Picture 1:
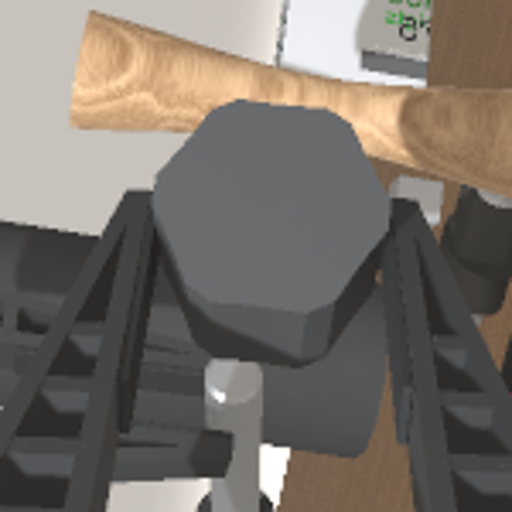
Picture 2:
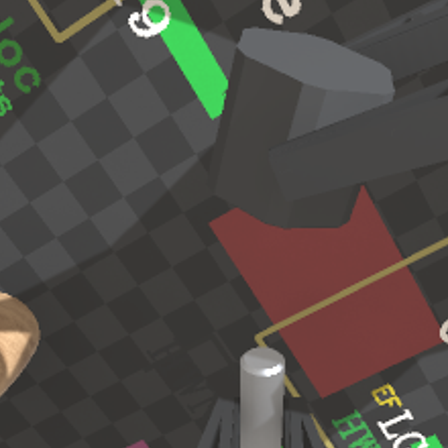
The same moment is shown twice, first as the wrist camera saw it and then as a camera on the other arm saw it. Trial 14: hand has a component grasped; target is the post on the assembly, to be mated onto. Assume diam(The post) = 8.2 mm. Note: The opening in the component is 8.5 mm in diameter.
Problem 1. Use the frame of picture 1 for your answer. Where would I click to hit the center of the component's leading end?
[268, 270]
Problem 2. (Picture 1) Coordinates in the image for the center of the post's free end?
[233, 374]
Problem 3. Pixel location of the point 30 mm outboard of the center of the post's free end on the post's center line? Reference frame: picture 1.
[231, 257]
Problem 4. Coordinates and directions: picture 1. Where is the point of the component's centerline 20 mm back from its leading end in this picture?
[271, 206]
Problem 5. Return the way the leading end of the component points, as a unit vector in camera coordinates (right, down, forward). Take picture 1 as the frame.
[0.01, 0.45, 0.89]
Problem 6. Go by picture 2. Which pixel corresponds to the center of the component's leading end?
[279, 191]
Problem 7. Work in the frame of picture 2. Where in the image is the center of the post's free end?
[262, 358]
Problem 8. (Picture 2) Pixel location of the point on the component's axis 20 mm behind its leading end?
[314, 69]
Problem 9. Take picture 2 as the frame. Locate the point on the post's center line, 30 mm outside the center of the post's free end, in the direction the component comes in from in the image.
[266, 208]
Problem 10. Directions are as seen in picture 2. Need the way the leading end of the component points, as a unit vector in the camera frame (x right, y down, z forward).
[-0.24, 0.77, 0.59]
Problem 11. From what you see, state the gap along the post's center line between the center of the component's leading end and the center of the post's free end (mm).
31 mm
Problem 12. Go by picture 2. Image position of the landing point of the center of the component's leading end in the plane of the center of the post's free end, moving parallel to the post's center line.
[274, 343]
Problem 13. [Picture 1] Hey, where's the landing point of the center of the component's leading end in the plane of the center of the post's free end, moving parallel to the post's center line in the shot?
[265, 389]
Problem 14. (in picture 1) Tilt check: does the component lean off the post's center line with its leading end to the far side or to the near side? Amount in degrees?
far side, 13°
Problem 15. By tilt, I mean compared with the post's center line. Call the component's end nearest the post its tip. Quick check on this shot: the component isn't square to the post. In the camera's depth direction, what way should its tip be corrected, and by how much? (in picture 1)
Toward the camera, 13°
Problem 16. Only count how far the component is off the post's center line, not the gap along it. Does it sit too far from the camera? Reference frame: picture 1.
No.
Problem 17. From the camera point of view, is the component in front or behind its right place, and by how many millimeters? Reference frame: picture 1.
In front, 2 mm
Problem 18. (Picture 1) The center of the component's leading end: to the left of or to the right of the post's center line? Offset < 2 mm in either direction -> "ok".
right
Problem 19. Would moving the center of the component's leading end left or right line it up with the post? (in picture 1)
left
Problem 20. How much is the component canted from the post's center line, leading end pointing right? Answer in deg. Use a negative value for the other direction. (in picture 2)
-13
